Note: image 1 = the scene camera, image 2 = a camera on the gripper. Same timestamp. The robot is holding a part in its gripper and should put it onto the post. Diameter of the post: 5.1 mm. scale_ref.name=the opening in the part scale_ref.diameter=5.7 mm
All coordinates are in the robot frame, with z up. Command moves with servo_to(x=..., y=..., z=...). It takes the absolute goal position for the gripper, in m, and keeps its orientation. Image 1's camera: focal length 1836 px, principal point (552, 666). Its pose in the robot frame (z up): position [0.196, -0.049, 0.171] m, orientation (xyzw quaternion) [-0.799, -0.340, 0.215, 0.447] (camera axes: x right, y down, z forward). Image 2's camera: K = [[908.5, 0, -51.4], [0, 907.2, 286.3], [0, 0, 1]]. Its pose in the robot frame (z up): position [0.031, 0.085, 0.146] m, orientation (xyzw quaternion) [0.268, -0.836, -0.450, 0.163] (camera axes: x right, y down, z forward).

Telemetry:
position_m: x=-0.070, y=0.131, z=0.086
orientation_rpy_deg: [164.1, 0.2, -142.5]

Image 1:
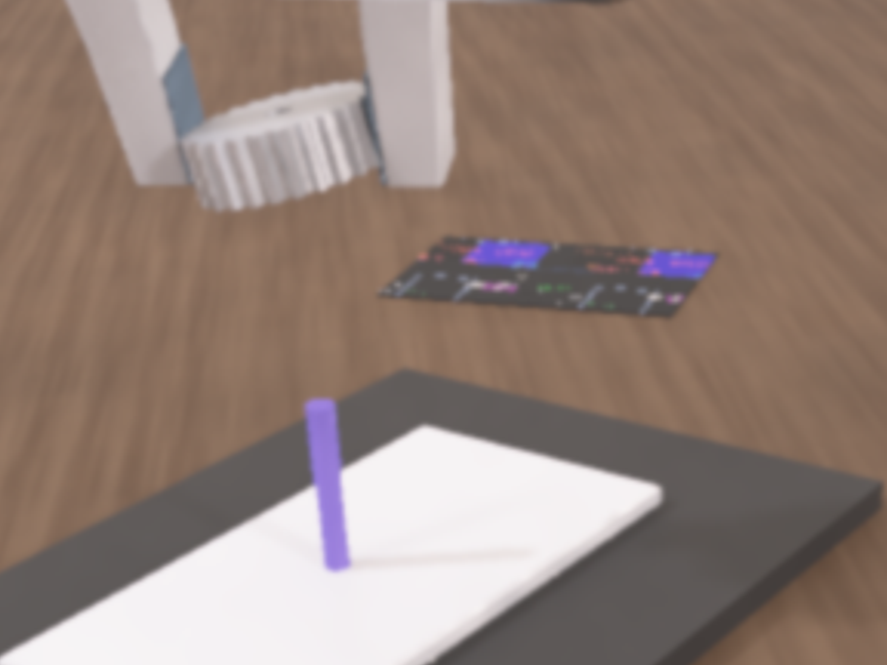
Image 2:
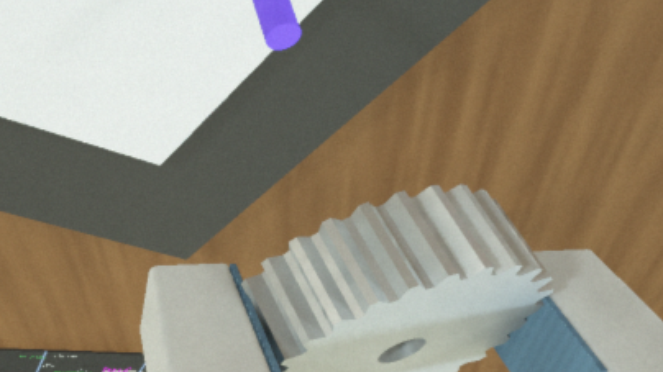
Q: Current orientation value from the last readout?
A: [164.1, 0.2, -142.5]
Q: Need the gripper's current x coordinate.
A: -0.070
